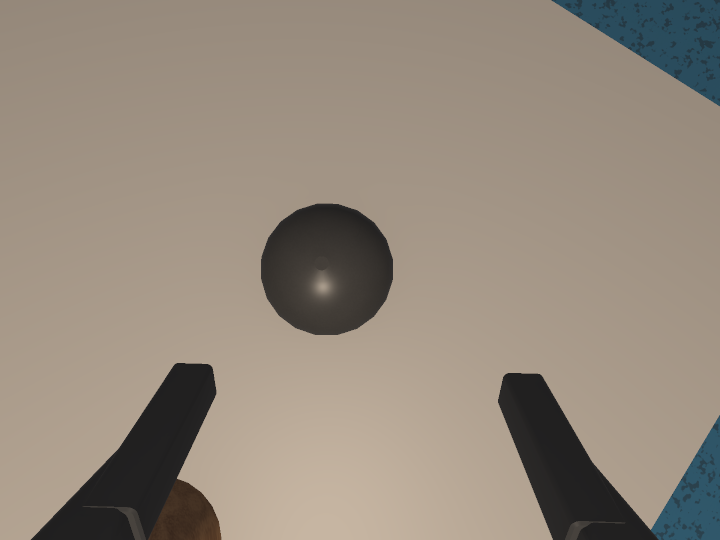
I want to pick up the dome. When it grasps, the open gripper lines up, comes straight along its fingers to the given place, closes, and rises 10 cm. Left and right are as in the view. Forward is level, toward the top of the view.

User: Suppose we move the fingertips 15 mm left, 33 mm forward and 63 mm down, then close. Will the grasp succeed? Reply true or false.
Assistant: false
